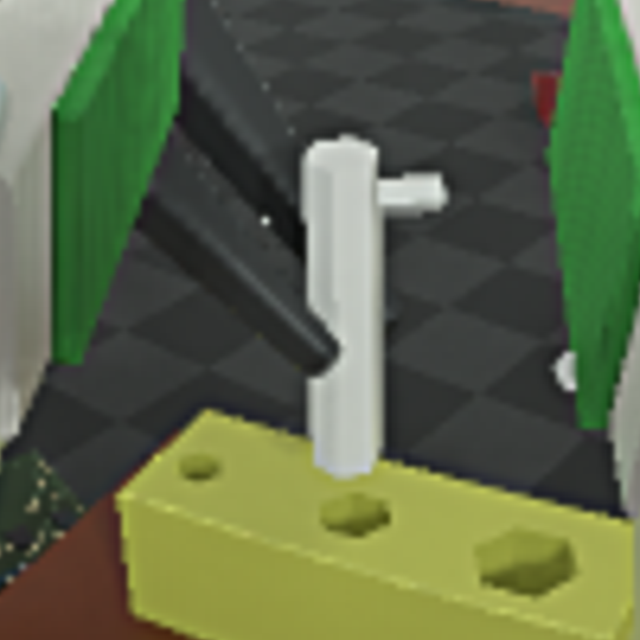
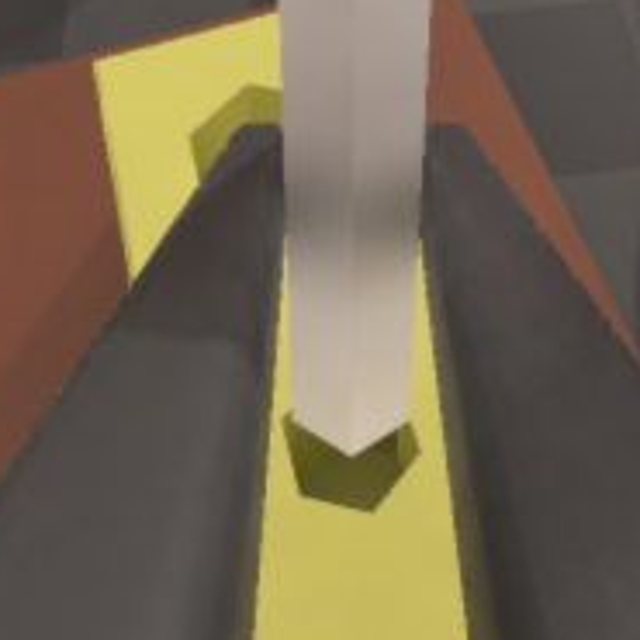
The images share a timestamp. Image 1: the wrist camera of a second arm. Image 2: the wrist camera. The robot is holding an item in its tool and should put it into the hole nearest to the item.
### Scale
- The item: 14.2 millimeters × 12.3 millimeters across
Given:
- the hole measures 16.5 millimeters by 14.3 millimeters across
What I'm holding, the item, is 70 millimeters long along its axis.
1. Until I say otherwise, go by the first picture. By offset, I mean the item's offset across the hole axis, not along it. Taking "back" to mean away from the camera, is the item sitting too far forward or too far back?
too far back

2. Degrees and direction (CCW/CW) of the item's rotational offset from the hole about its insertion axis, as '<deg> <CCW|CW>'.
17 CW

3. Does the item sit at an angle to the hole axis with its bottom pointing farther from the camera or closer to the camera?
farther
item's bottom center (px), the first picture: (346, 457)
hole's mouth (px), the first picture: (355, 514)
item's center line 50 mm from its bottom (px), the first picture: (343, 249)
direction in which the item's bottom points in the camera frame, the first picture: [0.02, 0.93, 0.37]
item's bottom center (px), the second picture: (350, 384)
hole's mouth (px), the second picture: (350, 435)
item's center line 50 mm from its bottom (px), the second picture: (353, 59)
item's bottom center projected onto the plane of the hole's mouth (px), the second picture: (354, 452)
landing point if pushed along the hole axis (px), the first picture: (347, 512)

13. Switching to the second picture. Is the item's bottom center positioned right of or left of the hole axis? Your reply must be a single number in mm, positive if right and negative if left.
0.4
